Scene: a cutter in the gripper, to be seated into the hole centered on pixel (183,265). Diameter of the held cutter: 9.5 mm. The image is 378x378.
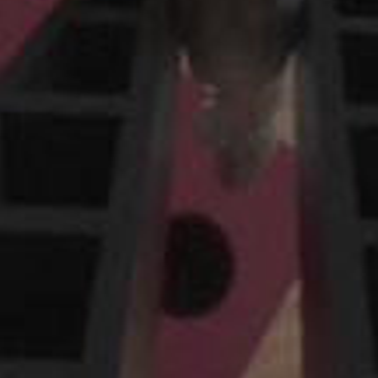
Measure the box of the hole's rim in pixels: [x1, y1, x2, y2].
[136, 215, 230, 317]
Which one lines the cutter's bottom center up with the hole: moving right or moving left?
left
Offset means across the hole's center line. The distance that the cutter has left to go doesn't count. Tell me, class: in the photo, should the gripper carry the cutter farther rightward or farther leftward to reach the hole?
It should carry it farther leftward.
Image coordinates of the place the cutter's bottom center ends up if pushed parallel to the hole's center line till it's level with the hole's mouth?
(221, 194)
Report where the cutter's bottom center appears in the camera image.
(234, 148)
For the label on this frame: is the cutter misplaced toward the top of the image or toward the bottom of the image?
Top
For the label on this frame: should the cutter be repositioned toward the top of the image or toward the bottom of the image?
Bottom
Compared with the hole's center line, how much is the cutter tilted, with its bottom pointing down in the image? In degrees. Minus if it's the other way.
-4
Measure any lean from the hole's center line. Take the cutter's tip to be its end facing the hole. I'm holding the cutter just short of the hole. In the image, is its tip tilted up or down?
Up
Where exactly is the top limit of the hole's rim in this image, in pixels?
(184, 215)
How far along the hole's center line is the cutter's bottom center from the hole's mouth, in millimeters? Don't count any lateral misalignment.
Unclear from nearly end-on: probably 8 to 26 mm. A look from the side would help.
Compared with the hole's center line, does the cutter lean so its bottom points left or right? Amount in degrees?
right, 5 deg
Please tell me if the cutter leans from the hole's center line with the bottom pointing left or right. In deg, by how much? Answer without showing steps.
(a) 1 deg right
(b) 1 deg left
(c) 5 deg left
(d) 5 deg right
d
